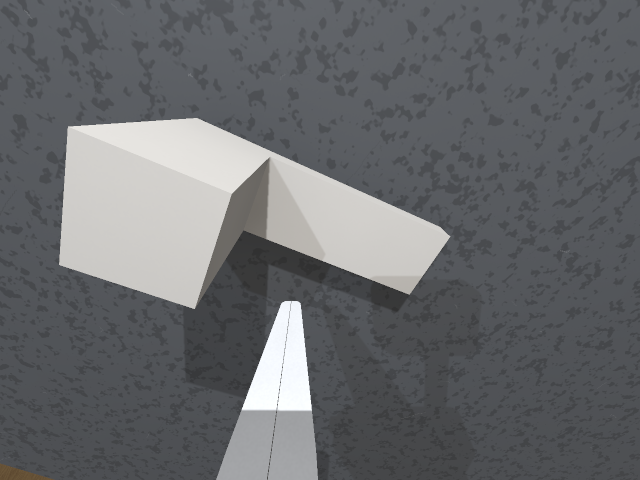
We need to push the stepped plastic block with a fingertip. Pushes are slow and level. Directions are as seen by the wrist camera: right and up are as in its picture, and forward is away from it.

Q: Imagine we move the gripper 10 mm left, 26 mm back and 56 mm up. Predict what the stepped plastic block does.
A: It slides, and turns counterclockwise by about 10° (seen from above).

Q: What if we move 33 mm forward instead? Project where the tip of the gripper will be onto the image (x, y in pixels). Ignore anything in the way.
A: (297, 290)
